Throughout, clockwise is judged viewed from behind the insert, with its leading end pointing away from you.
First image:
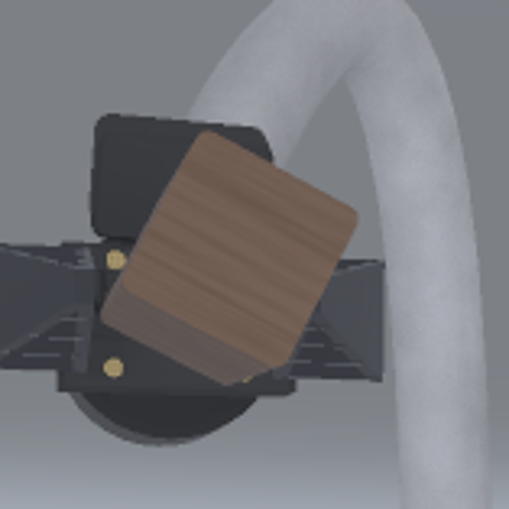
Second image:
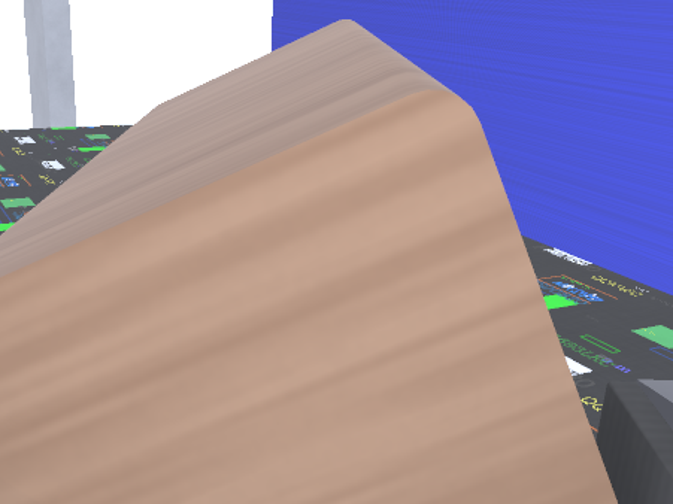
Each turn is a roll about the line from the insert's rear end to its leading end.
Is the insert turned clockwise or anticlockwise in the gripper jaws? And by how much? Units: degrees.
Anticlockwise, 26°
